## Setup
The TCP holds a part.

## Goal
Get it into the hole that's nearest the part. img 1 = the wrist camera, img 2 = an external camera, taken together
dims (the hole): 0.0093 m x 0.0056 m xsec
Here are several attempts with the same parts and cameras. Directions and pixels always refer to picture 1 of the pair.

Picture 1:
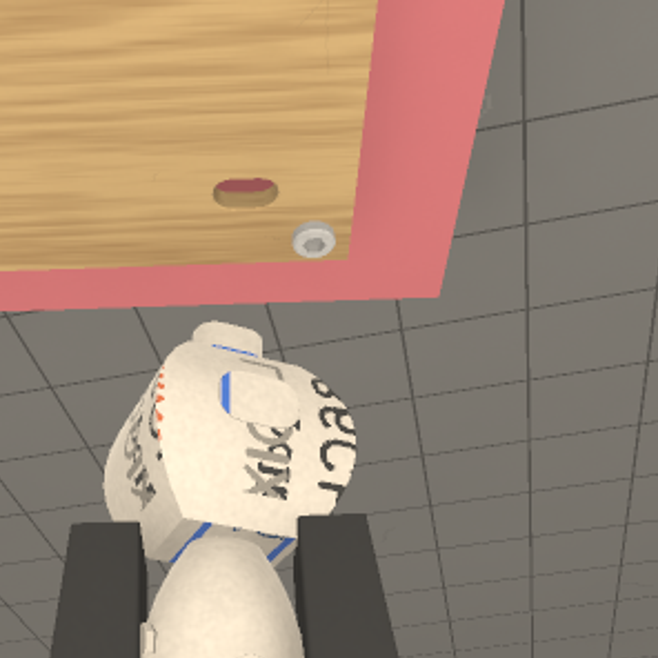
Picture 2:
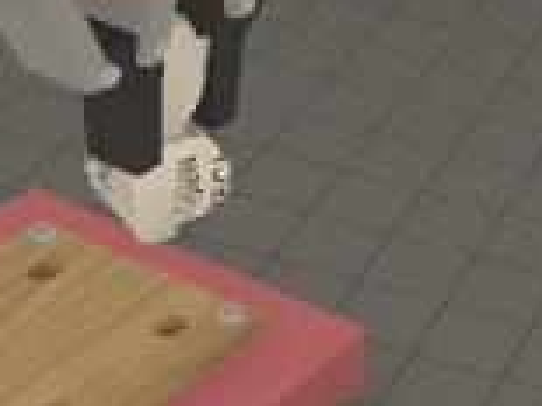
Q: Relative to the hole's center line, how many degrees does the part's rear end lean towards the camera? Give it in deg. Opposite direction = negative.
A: -3

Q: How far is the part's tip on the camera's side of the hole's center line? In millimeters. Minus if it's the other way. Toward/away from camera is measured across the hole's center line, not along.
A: +2.3

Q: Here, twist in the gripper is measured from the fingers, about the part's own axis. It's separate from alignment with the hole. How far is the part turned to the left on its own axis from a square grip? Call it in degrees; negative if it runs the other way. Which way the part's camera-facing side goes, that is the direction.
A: -22

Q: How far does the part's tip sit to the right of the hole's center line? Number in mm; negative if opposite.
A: -3.3

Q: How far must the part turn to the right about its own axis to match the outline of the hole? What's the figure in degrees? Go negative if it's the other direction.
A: -22

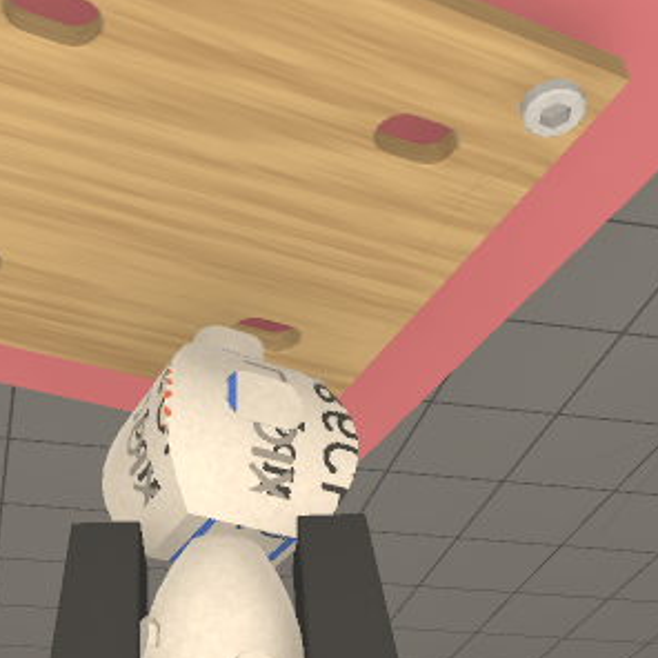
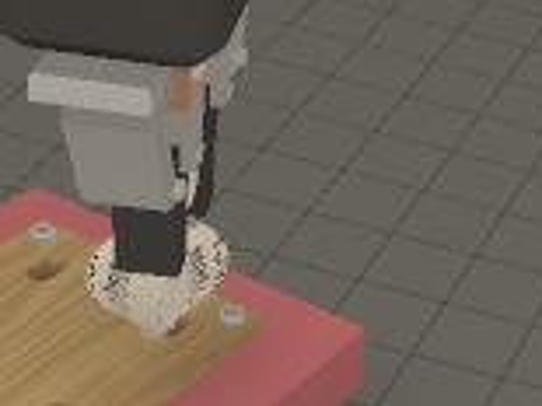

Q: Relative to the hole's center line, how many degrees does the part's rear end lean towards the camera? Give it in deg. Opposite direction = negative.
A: 0

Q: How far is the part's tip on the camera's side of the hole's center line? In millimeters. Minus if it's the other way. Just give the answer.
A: +2.2

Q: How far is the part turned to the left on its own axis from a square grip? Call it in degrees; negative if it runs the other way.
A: -26

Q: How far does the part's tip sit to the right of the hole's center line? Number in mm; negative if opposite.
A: -4.8

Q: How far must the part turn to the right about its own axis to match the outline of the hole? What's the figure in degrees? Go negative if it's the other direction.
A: -1

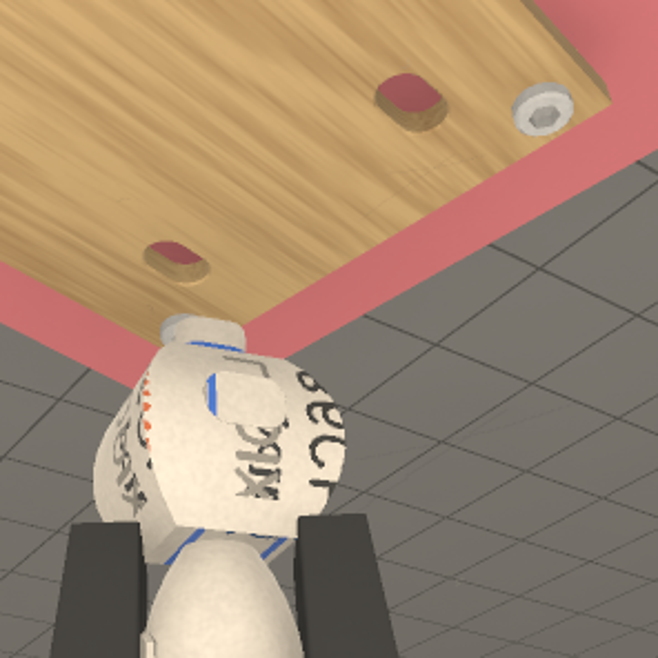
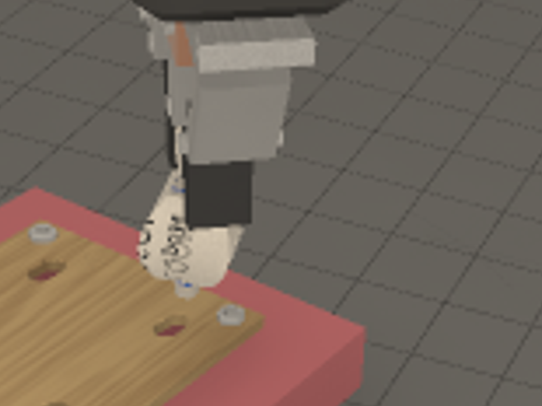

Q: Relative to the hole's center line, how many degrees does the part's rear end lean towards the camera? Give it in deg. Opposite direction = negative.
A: -5

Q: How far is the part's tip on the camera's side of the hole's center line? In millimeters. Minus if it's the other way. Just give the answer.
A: -3.9

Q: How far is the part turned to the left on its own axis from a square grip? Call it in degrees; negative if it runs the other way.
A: -22

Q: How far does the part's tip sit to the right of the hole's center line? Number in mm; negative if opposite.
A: +3.8

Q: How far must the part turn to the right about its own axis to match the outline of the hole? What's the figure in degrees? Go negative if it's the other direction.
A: +25
